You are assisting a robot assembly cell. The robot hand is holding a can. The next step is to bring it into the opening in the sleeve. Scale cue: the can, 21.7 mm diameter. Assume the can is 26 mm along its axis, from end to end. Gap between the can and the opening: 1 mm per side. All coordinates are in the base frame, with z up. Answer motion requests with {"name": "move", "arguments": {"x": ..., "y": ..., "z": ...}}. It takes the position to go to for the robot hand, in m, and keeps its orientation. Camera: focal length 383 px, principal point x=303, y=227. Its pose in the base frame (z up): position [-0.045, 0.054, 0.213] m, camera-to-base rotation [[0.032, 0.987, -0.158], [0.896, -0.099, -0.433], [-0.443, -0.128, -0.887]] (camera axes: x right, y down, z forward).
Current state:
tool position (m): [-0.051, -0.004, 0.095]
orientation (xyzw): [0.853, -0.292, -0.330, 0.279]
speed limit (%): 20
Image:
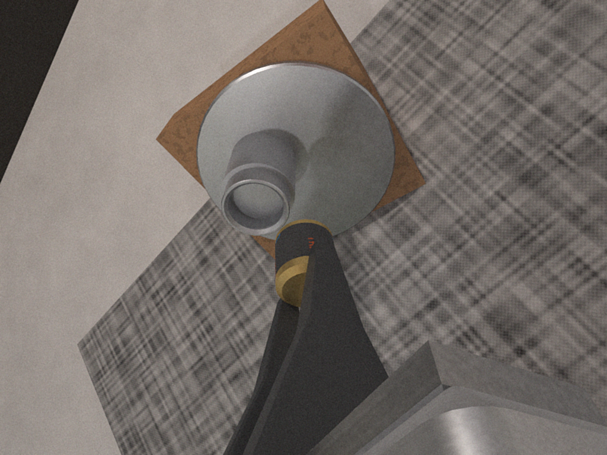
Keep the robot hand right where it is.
{"name": "move", "arguments": {"x": -0.051, "y": -0.004, "z": 0.095}}

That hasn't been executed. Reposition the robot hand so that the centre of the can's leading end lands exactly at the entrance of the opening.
{"name": "move", "arguments": {"x": -0.066, "y": -0.028, "z": 0.091}}
